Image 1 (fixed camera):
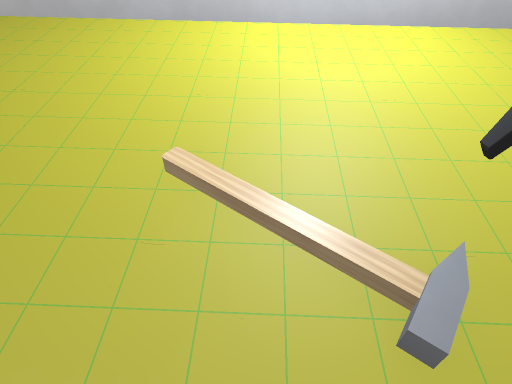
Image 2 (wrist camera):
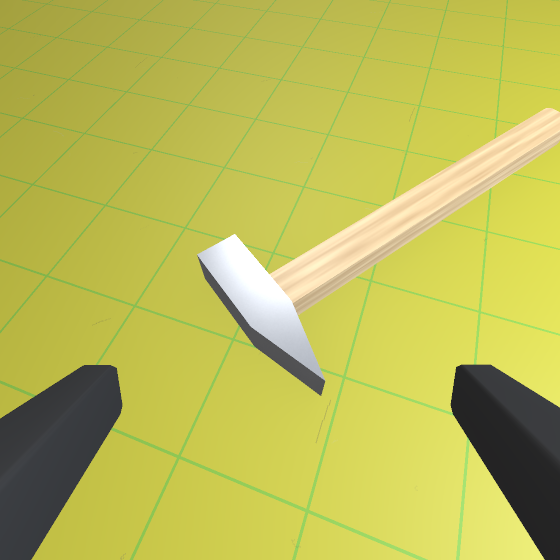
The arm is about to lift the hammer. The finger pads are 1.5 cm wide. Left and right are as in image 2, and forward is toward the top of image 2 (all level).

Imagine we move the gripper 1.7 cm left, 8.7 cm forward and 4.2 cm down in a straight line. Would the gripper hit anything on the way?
No
